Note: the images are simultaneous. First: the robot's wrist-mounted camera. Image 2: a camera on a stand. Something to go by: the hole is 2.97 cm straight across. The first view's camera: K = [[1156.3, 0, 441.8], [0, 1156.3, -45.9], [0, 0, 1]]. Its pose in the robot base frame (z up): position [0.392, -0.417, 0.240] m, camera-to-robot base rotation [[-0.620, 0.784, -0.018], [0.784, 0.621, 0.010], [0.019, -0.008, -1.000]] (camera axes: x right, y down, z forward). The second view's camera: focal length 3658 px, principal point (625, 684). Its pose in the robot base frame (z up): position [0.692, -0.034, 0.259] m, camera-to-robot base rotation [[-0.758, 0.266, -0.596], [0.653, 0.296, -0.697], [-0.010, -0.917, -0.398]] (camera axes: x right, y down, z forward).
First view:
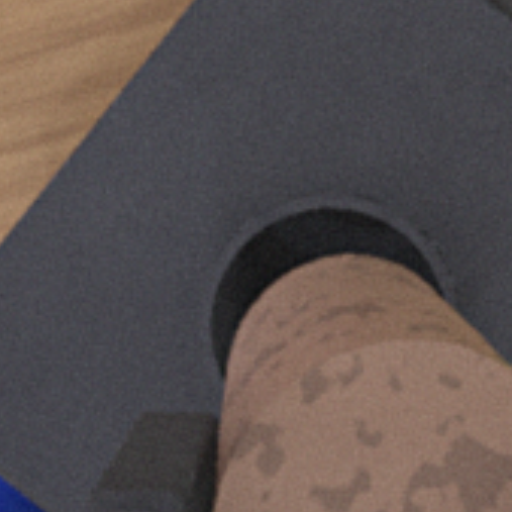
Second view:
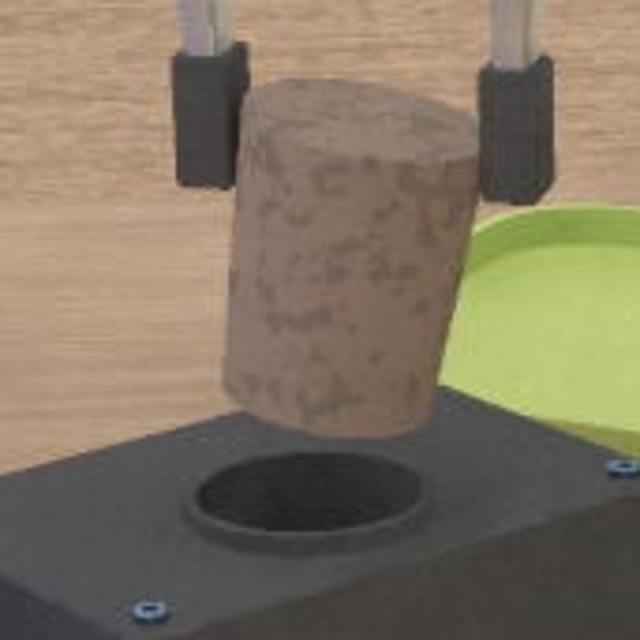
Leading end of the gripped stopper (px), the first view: (346, 372)
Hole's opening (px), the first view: (329, 325)
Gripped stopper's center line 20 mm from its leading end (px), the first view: (371, 444)
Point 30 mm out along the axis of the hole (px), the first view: (305, 420)
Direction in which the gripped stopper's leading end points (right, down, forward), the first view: [-0.20, 0.01, 0.98]
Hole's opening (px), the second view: (310, 491)
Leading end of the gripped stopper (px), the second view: (326, 395)
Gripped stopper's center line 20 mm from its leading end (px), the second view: (348, 248)
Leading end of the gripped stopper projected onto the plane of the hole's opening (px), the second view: (331, 495)
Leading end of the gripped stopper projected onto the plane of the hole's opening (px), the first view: (353, 334)

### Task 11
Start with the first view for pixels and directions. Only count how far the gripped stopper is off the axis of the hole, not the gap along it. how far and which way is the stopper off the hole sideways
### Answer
3.2 mm right

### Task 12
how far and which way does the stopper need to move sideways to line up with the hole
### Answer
3.2 mm left

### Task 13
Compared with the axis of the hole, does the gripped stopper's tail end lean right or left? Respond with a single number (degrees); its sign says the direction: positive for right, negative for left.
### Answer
10.5

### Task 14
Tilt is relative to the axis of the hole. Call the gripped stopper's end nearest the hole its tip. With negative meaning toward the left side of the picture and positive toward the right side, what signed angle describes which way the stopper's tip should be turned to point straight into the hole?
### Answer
+10.5°

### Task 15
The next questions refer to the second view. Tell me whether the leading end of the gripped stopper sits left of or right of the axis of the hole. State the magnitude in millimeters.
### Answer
2.6 mm right

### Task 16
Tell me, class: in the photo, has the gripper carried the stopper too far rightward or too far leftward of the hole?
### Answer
It has carried it too far rightward.
